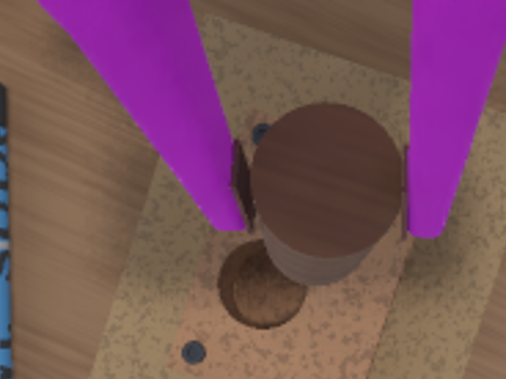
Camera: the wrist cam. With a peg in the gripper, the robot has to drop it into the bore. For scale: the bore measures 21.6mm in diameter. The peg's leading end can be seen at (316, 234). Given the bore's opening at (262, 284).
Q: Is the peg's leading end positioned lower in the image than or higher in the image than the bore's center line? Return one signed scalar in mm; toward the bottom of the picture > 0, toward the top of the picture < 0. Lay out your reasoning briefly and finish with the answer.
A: Tip at (316, 234), bore at (262, 284)
Gap along the axis ≈ 41.1 mm
Pushed straight in, it lands at (331, 252)
Its miss has a component of 32.0 px toward the top of the picture
Scale that way ≈ 4.2 px/mm
Offset = 32.0 / 4.2 = 7.6 mm
Answer: -7.6

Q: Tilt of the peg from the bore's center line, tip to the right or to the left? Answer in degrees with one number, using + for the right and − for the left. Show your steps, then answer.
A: Tip at (316, 234)
50 mm back along its center line: (324, 198)
If it were straight, that would be at (287, 198)
The difference has a component of 37.1 px to the right
At about 6.67 px/mm, that's 37.1 / 6.67 = 5.6 mm
Its tail end leans asin(5.6 / 50) = 6° that way, so its tip points to the left
Answer: -6

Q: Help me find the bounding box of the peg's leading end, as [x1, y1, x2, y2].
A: [264, 182, 368, 286]

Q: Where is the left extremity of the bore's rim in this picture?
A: (217, 284)

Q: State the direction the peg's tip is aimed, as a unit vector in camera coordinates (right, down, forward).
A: [-0.11, -0.05, 0.99]
